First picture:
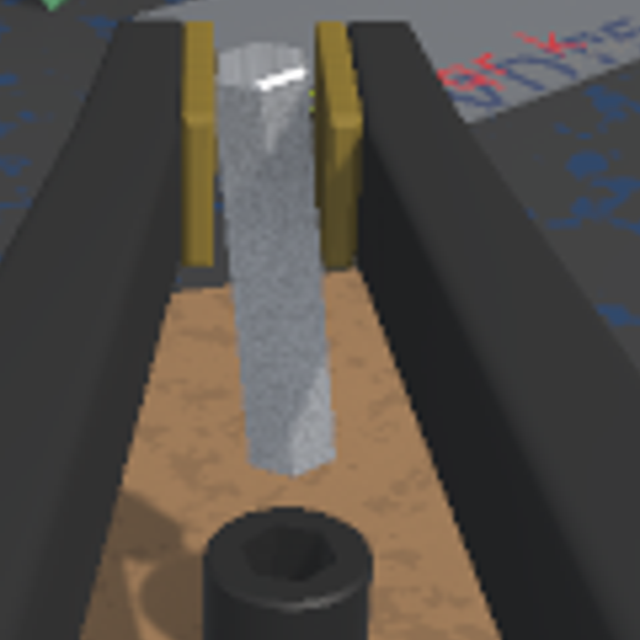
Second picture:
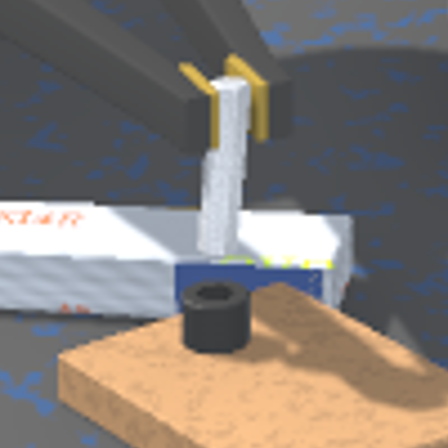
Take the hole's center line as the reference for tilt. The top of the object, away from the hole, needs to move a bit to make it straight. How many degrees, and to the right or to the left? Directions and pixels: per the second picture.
5° to the left

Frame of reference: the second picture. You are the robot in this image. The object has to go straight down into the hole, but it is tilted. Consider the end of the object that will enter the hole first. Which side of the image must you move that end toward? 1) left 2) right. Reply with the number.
2

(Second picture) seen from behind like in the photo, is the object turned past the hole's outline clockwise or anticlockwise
clockwise

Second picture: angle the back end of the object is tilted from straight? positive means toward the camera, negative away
-3°

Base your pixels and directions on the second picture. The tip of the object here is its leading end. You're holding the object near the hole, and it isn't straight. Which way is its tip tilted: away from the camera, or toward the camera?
toward
